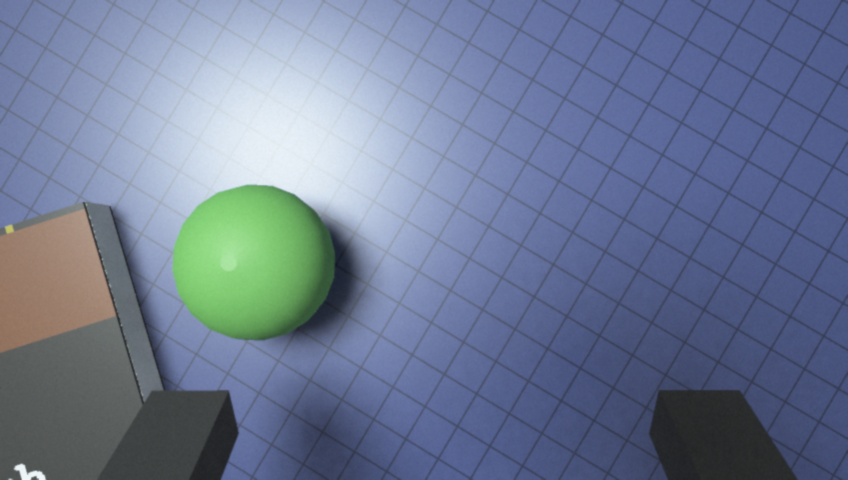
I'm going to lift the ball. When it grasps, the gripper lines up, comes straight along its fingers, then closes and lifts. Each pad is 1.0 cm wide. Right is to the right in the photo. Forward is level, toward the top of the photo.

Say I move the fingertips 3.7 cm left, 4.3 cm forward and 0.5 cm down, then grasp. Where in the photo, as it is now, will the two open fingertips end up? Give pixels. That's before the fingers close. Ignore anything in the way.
(51, 166) and (434, 162)

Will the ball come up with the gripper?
No

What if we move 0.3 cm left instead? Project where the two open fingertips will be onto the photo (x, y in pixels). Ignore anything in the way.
(220, 404) and (632, 404)

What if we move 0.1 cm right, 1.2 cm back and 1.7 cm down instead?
(268, 443) and (623, 444)

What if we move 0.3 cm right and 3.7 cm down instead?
(302, 366) and (606, 365)

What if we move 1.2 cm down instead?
(258, 389) and (628, 389)

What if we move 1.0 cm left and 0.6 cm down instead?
(198, 395) and (585, 395)
